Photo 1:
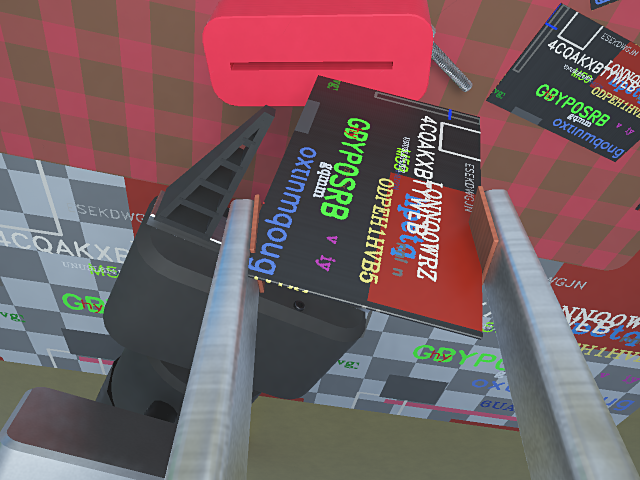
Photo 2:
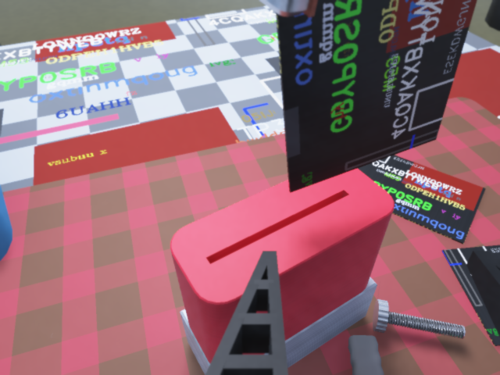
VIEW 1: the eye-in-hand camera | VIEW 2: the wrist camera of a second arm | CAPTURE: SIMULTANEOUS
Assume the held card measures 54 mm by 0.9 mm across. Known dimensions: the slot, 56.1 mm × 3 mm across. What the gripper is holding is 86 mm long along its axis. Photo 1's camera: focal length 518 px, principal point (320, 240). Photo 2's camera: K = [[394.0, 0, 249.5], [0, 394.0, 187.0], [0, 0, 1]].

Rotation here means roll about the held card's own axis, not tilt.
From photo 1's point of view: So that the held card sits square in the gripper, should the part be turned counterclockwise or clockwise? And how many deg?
counterclockwise, 12°
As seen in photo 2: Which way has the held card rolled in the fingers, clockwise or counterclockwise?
clockwise
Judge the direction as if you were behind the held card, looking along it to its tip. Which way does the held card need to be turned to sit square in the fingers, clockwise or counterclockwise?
counterclockwise
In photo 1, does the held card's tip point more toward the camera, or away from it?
away
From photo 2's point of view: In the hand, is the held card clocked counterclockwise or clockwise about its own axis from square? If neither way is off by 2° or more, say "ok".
clockwise
